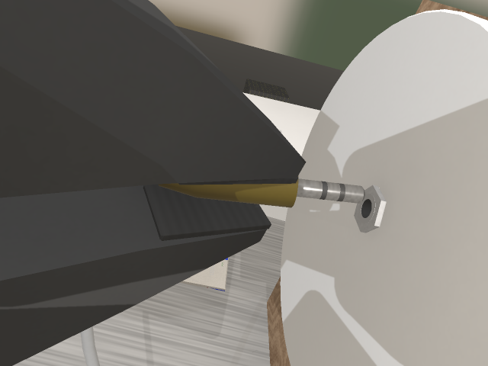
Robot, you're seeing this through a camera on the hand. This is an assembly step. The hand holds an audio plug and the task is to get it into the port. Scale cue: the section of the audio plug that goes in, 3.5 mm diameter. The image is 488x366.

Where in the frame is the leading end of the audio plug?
(362, 194)
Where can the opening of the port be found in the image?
(366, 208)
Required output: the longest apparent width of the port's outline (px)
19
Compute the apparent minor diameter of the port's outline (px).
10
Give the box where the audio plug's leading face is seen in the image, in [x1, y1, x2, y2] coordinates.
[359, 188, 365, 201]
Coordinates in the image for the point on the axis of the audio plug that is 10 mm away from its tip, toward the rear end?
(313, 189)
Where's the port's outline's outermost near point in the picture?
(371, 209)
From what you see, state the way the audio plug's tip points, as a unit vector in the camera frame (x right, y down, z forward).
[0.99, 0.11, 0.10]
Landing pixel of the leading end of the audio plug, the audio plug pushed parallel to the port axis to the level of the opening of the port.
(374, 197)
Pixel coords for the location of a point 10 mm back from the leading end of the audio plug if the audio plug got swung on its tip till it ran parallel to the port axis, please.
(315, 184)
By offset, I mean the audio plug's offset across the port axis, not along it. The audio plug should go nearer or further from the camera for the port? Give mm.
Further, 1.8 mm.
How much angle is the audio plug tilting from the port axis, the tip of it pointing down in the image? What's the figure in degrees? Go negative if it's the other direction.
-5.8
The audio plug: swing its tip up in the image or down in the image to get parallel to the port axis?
down
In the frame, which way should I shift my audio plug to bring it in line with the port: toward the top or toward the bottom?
bottom
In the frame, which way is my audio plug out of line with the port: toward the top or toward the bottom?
top
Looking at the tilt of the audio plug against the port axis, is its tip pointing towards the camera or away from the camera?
towards
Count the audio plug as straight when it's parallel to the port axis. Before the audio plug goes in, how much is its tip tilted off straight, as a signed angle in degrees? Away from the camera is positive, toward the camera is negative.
-4.0°
